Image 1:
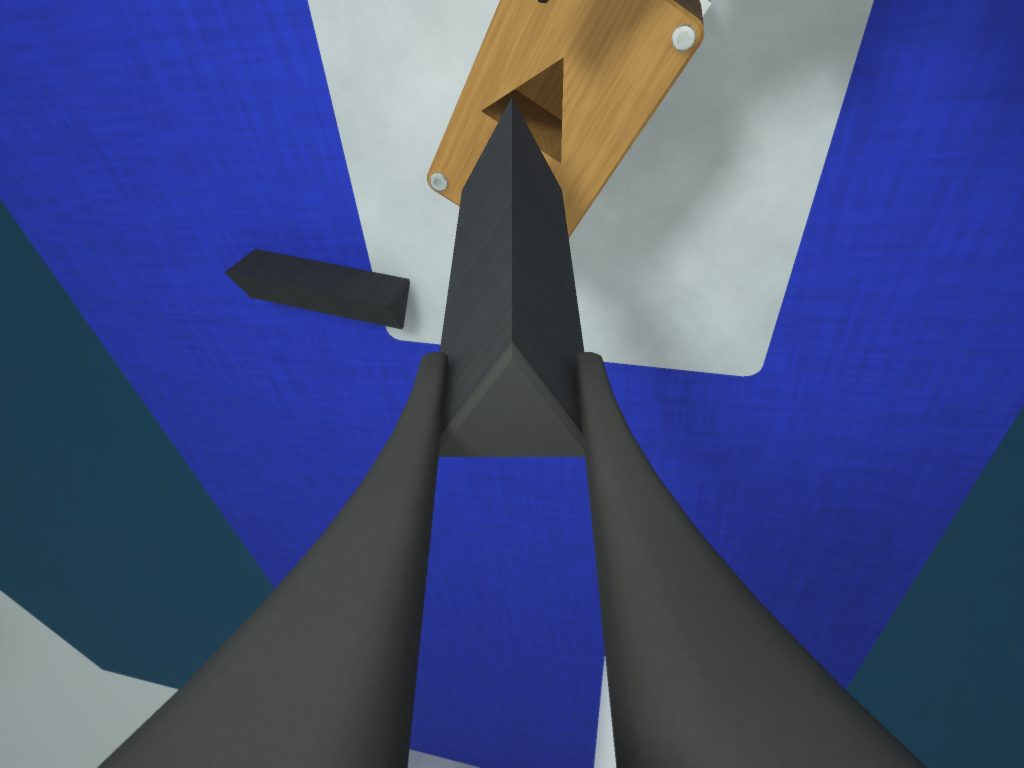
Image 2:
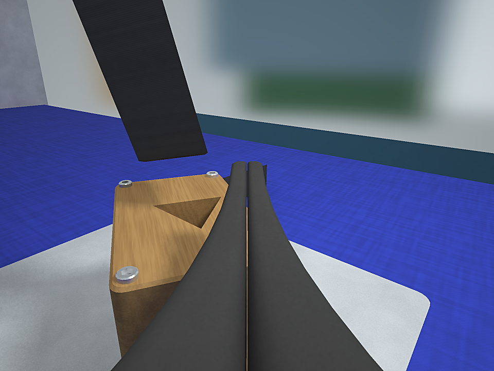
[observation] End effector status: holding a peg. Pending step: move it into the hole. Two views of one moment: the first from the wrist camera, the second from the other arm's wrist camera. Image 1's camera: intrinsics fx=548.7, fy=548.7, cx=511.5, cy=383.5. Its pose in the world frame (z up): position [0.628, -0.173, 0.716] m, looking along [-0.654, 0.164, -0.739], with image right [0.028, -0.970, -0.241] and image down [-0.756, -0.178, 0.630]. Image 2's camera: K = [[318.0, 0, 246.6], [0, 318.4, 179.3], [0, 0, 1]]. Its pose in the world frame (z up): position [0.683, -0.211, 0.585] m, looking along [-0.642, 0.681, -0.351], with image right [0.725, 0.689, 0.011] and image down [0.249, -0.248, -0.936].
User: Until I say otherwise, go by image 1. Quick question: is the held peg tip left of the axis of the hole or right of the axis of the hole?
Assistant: left
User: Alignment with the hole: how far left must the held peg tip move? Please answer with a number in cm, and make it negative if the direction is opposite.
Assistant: -0.14
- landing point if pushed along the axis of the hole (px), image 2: (184, 203)
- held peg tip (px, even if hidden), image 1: (512, 159)
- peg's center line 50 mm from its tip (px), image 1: (512, 246)
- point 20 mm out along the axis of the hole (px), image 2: (189, 166)
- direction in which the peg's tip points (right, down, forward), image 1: [0.00, -0.71, 0.70]
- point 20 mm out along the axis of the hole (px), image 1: (520, 129)
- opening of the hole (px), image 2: (192, 209)
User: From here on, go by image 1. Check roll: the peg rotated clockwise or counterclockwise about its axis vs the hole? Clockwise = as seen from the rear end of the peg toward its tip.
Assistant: counterclockwise
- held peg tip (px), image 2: (181, 150)
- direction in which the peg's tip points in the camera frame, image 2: [0.21, 0.86, 0.45]
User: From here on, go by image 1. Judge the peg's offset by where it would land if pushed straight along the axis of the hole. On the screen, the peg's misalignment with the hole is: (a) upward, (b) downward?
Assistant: (b) downward
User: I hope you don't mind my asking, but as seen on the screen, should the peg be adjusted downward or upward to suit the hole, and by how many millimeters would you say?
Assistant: Upward, 7.3 mm
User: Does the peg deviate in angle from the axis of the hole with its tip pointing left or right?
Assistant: left
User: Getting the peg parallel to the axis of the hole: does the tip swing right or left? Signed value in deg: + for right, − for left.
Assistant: 14
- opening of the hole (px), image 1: (534, 112)
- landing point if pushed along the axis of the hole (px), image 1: (529, 135)
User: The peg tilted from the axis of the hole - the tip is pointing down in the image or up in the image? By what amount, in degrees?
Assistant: up, 5 deg
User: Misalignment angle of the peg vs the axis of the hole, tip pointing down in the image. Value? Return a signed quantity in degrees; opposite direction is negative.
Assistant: -5
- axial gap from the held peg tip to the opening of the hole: 2.57 cm
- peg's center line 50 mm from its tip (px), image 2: (139, 27)
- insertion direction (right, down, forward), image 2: [-0.01, 0.94, 0.35]
